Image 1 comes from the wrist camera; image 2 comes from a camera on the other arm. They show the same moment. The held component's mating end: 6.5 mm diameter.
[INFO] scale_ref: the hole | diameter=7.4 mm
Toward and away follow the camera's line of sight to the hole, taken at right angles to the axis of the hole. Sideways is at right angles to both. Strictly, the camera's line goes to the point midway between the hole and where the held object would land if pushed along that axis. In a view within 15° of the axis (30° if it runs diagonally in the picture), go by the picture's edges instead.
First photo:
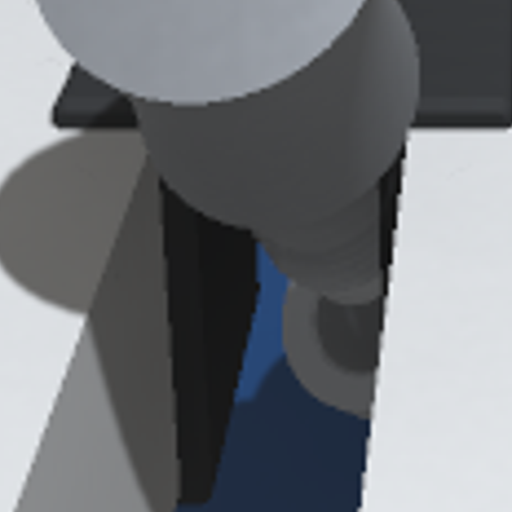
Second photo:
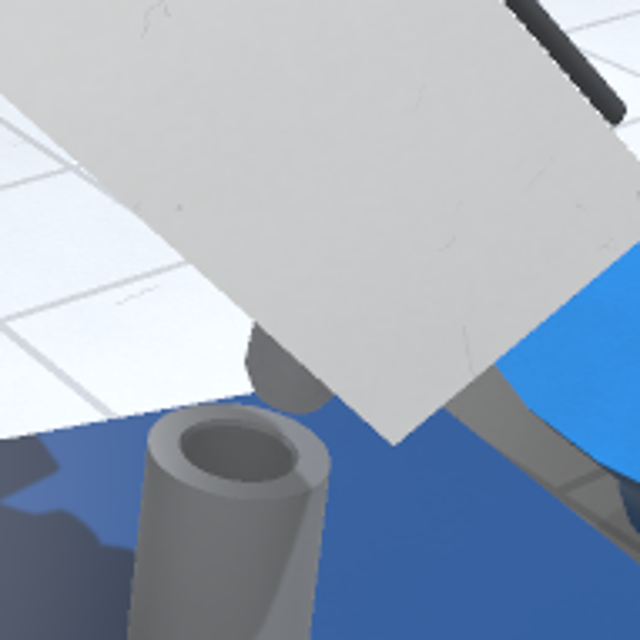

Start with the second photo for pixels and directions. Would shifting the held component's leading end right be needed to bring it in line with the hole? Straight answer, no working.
No
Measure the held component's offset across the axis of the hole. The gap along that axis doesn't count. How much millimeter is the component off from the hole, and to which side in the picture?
2.8 mm to the right
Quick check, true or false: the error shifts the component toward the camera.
False
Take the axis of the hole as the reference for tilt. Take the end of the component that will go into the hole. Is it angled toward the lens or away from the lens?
Away from the lens
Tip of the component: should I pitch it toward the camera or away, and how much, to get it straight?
Toward, 12°
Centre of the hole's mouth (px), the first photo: [365, 313]
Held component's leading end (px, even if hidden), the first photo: [356, 257]
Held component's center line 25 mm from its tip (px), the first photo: [315, 164]
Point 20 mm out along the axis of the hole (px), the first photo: [260, 256]
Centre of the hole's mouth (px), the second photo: [239, 449]
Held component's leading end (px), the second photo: [288, 386]
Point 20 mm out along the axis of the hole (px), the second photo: [271, 164]
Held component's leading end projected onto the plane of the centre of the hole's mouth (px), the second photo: [281, 451]
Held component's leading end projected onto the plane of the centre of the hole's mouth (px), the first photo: [377, 269]
